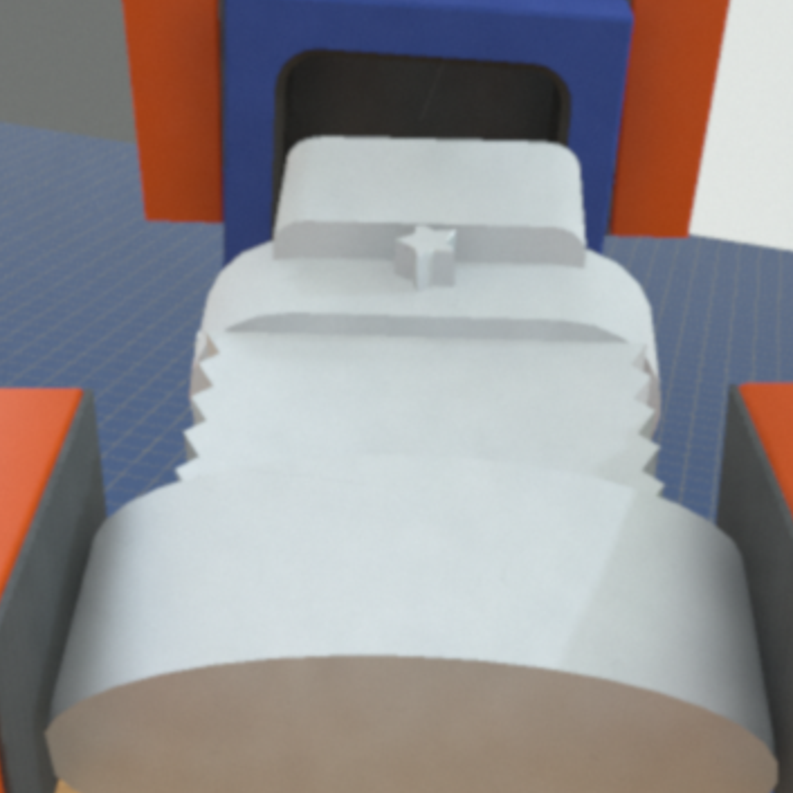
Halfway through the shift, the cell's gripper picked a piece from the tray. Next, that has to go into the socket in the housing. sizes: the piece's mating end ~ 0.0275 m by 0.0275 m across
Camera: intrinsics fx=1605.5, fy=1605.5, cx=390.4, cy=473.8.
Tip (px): (431, 255)
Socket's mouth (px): (416, 199)
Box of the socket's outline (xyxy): [277, 55, 566, 332]
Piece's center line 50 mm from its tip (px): (413, 630)
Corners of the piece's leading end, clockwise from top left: (294, 136), (573, 143), (554, 363), (304, 356)
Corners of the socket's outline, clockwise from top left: (285, 55), (566, 75), (536, 332), (277, 315)
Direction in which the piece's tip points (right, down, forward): [0.05, -0.67, 0.74]
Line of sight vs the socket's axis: 19.5°
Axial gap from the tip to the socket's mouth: 12.1 mm
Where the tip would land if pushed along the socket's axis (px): (431, 213)
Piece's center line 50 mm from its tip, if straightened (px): (429, 512)
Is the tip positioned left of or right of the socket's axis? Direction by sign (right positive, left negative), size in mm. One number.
1.7
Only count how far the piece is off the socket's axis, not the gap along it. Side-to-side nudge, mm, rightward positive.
-1.7 mm
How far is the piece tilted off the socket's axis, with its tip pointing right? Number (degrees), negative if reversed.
1.1
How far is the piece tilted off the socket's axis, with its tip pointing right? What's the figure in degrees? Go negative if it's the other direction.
1.1
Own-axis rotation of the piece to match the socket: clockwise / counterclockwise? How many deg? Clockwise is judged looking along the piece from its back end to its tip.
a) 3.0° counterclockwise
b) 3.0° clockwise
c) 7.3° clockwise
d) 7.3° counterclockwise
b
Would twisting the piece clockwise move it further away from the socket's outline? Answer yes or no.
No
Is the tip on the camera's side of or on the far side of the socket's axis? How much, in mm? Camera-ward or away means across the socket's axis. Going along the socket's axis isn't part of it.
Far side, 1.5 mm
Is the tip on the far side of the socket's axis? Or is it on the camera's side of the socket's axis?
Far side
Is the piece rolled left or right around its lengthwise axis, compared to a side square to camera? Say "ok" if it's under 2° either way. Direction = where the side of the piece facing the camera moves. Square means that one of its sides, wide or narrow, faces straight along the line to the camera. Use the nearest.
ok
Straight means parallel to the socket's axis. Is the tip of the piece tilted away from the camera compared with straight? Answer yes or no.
no
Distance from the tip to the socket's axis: 2.2 mm
